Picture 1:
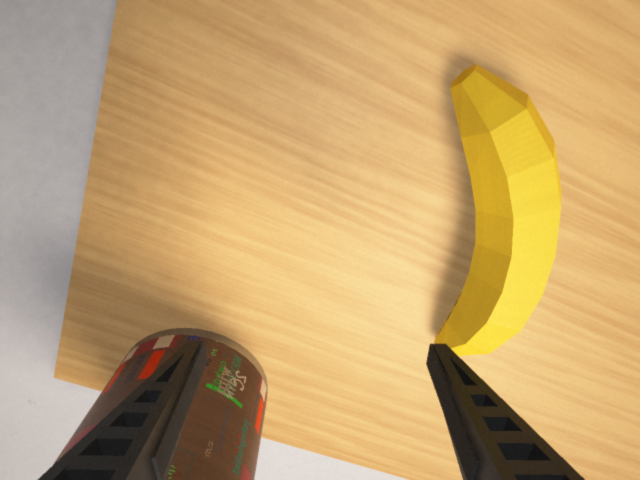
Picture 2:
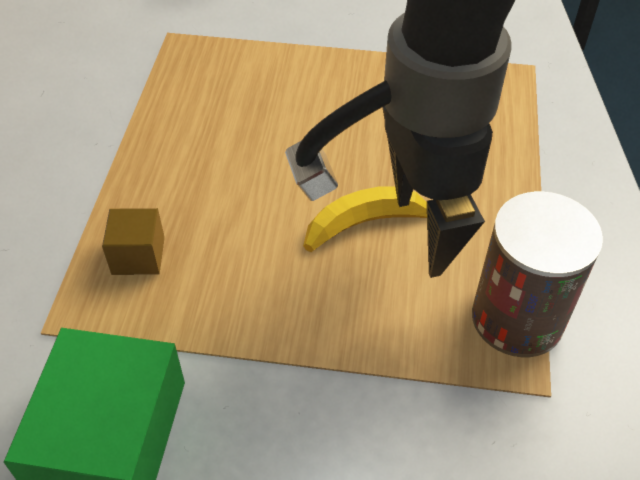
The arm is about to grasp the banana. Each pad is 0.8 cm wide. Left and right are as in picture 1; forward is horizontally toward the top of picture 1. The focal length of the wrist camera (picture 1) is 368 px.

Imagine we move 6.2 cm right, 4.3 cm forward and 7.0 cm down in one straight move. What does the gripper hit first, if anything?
The banana
